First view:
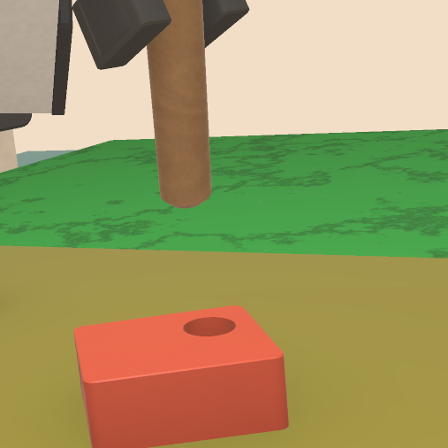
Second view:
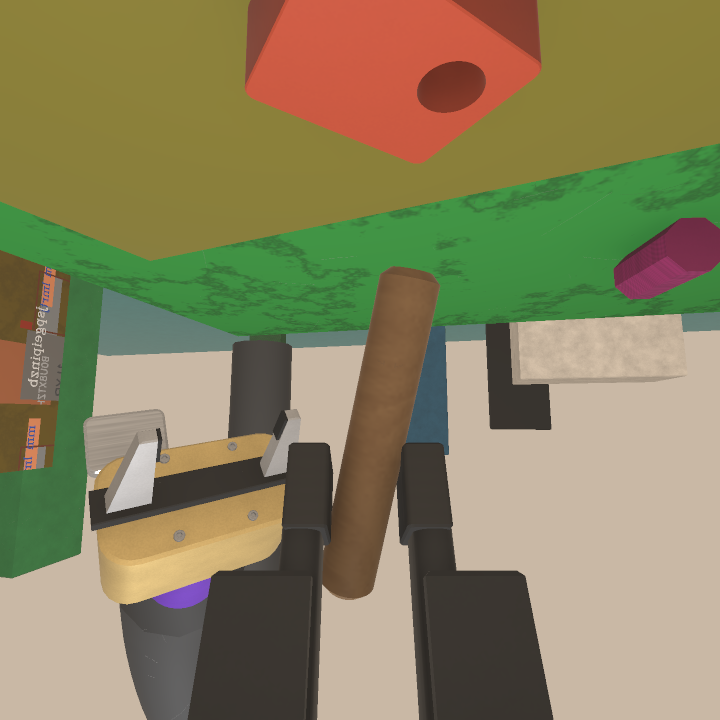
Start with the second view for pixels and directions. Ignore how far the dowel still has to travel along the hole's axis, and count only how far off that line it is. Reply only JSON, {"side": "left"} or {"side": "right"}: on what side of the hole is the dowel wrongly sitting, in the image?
{"side": "left"}
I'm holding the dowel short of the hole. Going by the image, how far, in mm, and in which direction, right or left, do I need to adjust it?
9 mm, right
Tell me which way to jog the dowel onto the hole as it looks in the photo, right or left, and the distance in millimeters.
Right, 9 millimeters
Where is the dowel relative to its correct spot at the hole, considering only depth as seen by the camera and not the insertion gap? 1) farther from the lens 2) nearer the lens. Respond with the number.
1
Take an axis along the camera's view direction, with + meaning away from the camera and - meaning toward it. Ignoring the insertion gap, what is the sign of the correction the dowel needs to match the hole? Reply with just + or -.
-
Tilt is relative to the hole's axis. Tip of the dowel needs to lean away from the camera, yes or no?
Yes
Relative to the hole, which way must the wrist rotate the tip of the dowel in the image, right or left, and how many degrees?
Left, 14 degrees
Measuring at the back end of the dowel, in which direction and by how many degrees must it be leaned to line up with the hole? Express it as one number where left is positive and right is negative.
-14°
